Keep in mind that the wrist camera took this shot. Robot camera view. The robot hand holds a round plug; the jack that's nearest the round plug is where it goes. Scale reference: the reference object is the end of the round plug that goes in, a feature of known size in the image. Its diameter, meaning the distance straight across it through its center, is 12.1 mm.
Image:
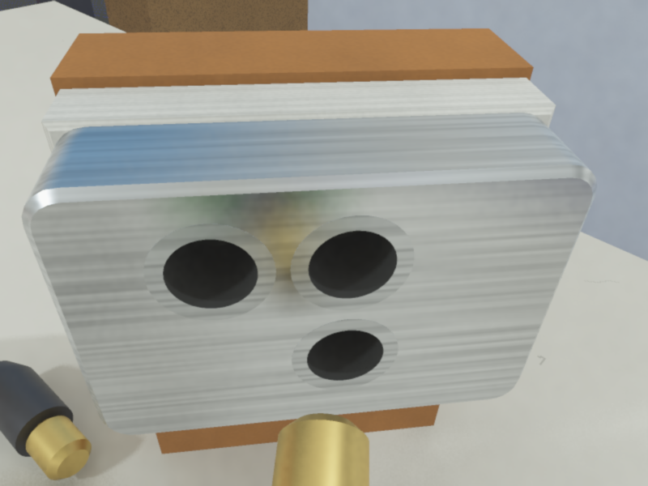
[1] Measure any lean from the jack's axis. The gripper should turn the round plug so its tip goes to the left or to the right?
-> So the tip goes to the left.
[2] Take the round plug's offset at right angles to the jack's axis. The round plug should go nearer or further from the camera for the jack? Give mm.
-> Further, 4 mm.
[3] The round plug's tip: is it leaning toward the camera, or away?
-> toward
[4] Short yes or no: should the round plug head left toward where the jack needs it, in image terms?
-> No
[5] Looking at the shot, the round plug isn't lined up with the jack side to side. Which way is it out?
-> Left
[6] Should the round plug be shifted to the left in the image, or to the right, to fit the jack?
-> It should be shifted to the right.
